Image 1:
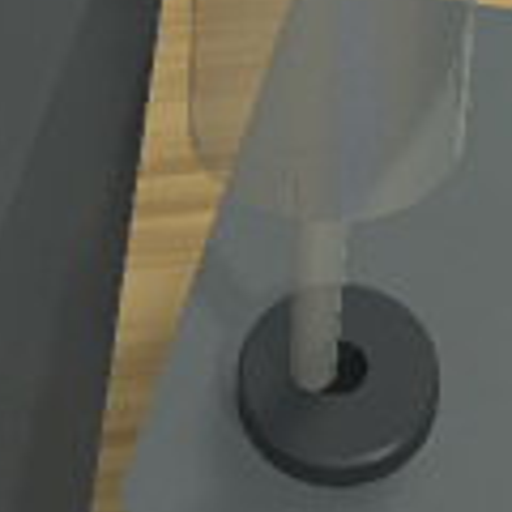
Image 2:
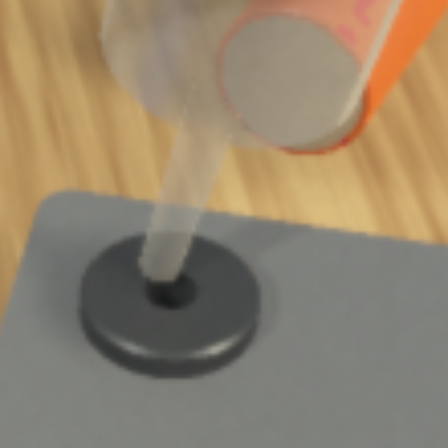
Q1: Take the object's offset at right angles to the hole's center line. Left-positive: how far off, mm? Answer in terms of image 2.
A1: 1.2 mm
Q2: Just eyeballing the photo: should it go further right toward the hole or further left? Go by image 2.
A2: It should go further right.
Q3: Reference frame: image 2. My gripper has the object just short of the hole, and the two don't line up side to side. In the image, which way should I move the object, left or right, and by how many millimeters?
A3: Right, 1.2 mm
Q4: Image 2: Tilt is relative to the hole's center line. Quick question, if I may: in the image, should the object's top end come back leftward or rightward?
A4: It should come back 9° leftward.
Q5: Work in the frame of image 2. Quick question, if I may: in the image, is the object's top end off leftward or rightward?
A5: It is off 9° rightward.
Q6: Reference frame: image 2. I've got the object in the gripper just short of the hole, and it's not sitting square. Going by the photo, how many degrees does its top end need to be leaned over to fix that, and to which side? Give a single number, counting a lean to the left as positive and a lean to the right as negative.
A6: 9°
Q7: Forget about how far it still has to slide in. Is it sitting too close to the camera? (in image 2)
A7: No
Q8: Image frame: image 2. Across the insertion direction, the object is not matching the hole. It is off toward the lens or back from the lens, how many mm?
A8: Back from the lens, 1.7 mm.
